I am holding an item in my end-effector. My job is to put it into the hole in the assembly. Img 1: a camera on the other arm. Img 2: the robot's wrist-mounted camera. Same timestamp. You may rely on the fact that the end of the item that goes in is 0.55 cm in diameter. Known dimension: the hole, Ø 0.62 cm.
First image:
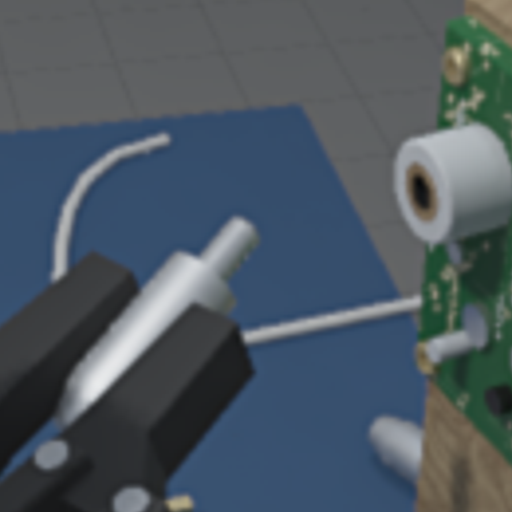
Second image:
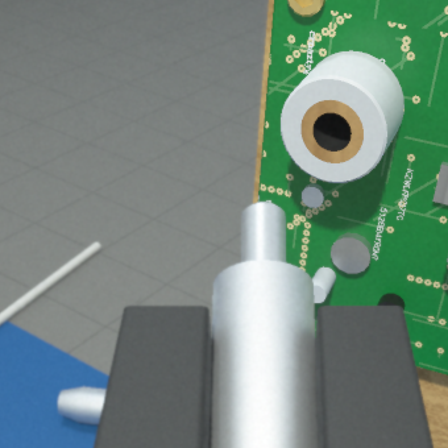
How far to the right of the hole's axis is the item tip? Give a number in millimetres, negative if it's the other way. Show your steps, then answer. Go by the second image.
Leading end at [263, 211], hole at [332, 132]
Gap along the axis ≈ 31.0 mm
Pushed straight in, it lands at [333, 119]
Its miss has a component of 0.6 px to the right
Scale that way ≈ 6.39 px/mm
Offset = 0.6 / 6.39 = 0.1 mm
Answer: 0.1

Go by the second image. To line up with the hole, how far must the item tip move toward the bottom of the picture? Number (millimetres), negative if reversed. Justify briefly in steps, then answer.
Leading end at [263, 211], hole at [332, 132]
Gap along the axis ≈ 31.0 mm
Pushed straight in, it lands at [333, 119]
Its miss has a component of 12.8 px toward the top of the picture
Scale that way ≈ 6.37 px/mm
Offset = 12.8 / 6.37 = 2.0 mm
Answer: 2.0

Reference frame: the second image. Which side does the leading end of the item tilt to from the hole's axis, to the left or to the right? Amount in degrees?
left, 18°

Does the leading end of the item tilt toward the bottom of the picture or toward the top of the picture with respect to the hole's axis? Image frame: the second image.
up
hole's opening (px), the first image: [421, 192]
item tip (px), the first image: [248, 227]
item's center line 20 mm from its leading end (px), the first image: [166, 325]
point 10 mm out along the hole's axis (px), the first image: [367, 207]
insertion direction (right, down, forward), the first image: [0.89, -0.21, 0.40]
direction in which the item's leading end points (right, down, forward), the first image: [0.60, -0.70, 0.39]
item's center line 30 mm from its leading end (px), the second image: [263, 436]
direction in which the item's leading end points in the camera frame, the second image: [0.00, -0.91, 0.41]
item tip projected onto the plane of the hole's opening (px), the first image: [422, 181]

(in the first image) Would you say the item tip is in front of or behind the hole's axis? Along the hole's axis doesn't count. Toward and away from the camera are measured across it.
in front

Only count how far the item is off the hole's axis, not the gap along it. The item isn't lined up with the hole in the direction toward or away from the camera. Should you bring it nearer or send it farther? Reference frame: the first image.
Farther
